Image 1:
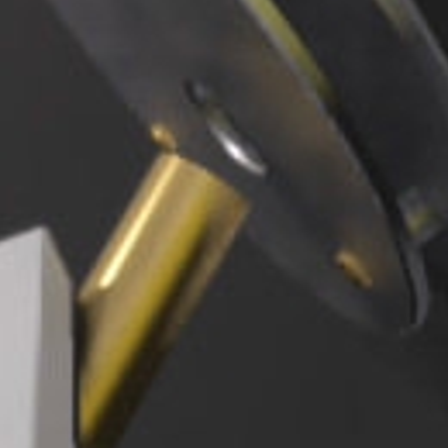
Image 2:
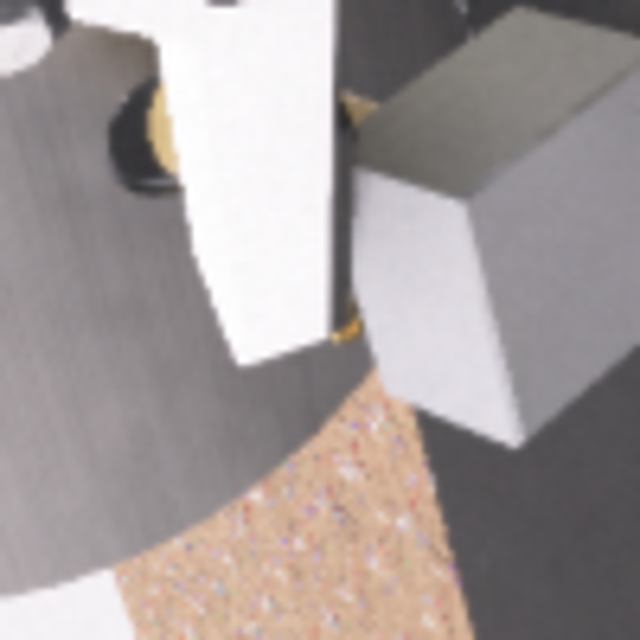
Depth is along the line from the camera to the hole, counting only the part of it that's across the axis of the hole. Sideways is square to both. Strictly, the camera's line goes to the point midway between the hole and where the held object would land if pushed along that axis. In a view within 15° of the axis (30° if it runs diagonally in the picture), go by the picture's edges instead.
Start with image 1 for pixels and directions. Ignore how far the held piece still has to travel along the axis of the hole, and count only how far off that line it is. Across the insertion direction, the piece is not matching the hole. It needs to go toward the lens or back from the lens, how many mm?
Back from the lens, 4.7 mm.
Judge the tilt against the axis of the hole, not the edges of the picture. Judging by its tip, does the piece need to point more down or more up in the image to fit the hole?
down
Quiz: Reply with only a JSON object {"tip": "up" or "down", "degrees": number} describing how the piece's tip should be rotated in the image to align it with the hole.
{"tip": "down", "degrees": 20}
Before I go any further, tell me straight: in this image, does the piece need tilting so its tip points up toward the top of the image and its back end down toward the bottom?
No
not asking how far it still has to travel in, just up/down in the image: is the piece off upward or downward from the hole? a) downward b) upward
a
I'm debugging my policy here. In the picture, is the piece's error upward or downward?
Downward
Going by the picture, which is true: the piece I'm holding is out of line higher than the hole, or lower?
lower
